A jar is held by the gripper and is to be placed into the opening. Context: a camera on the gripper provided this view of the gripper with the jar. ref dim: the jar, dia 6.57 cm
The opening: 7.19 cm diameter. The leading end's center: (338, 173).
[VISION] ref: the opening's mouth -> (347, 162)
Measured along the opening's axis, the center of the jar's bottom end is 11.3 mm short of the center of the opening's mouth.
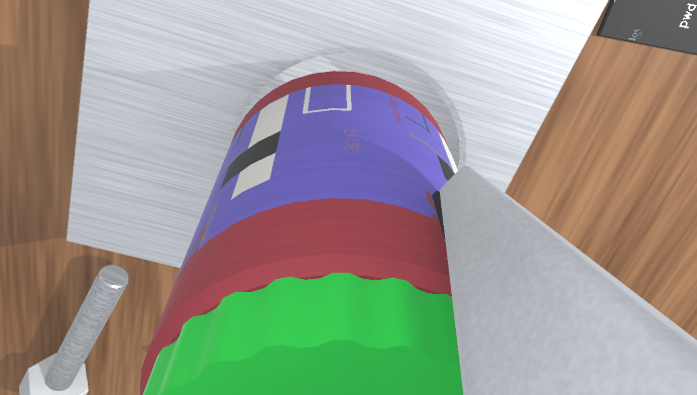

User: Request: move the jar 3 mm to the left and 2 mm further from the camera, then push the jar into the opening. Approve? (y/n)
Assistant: No. That move goes the wrong way. Move the jar 3 mm to the right and 2 mm further from the camera. Then push it straight in.
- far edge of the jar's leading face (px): (340, 255)
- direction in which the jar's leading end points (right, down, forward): [0.00, -0.47, 0.88]
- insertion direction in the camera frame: [0.00, -0.47, 0.88]
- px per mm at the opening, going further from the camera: 2.7
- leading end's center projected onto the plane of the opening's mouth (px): (338, 156)
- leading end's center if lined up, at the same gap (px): (348, 180)
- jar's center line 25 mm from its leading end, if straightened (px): (338, 221)
